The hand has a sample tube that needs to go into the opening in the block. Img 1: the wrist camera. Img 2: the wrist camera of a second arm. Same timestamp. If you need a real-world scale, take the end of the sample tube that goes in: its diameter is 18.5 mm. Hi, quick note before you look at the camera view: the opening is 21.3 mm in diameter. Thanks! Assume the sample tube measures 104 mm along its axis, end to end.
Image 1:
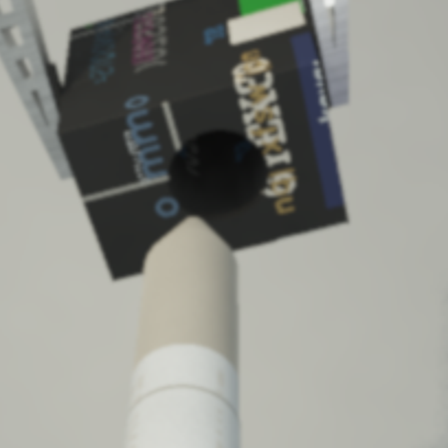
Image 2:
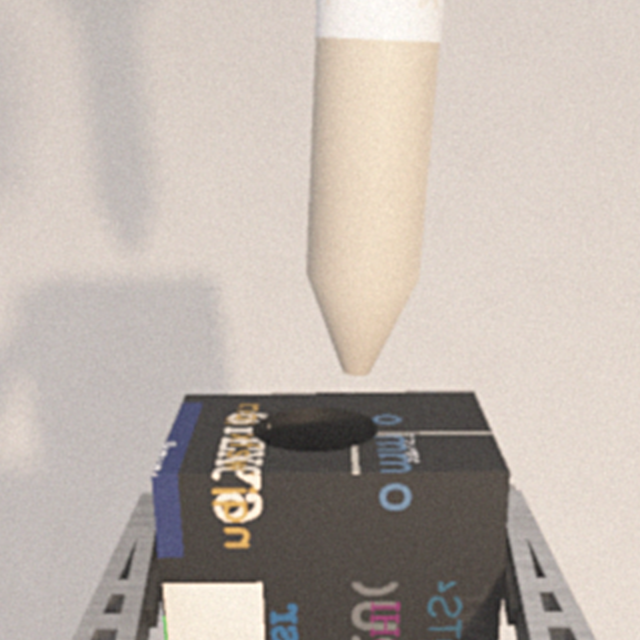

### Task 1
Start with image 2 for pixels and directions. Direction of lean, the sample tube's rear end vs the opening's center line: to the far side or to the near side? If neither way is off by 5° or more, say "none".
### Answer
none
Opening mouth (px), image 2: (315, 428)
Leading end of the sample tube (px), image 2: (356, 371)
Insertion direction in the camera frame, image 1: [0.01, -0.66, 0.75]
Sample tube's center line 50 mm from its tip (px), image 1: (185, 380)
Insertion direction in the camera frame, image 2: [0.02, 0.93, 0.38]
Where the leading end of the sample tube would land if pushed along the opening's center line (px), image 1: (192, 206)

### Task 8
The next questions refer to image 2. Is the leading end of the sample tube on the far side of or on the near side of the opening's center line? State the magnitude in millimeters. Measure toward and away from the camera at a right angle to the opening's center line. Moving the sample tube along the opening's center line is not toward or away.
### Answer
Far side, 5.4 mm

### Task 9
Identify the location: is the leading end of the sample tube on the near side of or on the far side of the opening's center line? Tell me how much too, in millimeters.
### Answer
Far side, 5.4 mm
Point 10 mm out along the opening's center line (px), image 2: (314, 371)

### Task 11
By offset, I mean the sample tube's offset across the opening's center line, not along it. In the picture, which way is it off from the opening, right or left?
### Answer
right

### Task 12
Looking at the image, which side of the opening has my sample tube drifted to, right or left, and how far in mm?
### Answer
Right, 7.0 mm
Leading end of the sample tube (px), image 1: (193, 226)
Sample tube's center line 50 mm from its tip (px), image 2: (376, 51)
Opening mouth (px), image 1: (218, 176)
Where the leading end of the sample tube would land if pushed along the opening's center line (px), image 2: (356, 417)

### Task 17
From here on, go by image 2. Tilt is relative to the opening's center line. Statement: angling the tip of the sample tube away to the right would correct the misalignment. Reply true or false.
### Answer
true

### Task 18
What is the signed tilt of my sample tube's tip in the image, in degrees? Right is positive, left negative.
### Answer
-3°
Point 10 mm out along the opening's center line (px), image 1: (220, 201)
